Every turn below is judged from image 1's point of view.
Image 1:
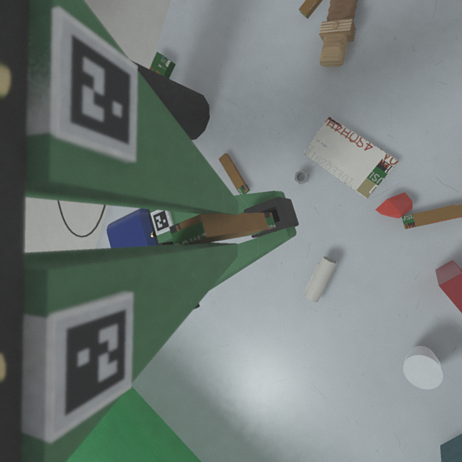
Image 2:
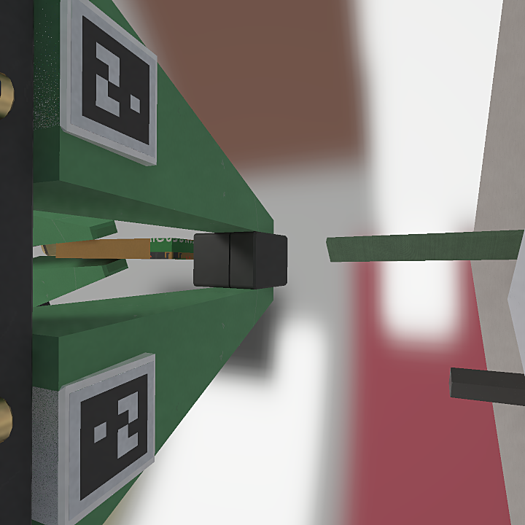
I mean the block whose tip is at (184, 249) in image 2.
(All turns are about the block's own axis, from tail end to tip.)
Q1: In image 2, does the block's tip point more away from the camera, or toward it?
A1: Toward
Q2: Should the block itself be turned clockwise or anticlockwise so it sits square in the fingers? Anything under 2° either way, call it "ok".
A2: Clockwise
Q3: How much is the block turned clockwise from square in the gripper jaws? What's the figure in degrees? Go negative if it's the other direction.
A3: -19
